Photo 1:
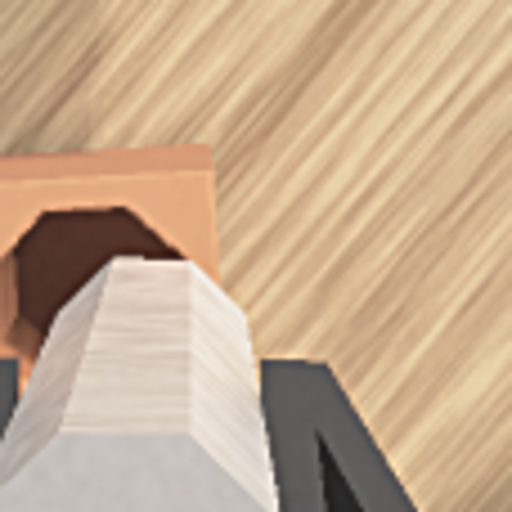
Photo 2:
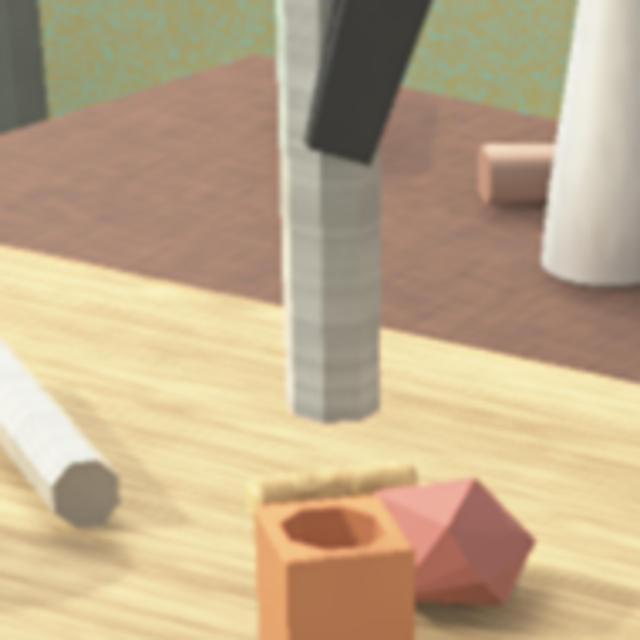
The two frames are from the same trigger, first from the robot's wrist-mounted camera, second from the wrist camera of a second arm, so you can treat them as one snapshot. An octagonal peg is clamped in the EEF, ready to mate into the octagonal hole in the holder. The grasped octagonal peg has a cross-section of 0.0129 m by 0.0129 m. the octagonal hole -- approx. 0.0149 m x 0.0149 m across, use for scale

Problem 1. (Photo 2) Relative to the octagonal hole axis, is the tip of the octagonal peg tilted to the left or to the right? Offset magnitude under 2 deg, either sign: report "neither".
neither
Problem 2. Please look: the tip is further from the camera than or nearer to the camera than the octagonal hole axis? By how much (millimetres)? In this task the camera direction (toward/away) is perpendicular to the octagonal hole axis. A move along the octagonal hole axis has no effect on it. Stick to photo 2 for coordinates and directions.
5.0 mm further
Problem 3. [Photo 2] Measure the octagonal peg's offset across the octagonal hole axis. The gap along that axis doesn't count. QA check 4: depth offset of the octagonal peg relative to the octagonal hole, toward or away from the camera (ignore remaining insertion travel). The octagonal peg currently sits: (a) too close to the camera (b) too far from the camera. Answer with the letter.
b
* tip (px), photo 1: [151, 352]
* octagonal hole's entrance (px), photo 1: [90, 307]
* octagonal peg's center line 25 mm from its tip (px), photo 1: [145, 408]
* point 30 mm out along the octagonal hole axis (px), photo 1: [71, 361]
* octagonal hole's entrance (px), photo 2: [333, 527]
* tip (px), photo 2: [333, 406]
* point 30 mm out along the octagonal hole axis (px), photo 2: [331, 327]
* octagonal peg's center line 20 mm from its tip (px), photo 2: [331, 268]
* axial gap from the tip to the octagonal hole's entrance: 16.6 mm
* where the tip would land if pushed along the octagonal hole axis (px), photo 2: [334, 513]
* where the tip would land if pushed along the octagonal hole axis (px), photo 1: [155, 323]
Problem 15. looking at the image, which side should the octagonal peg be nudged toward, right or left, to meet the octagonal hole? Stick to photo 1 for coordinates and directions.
left
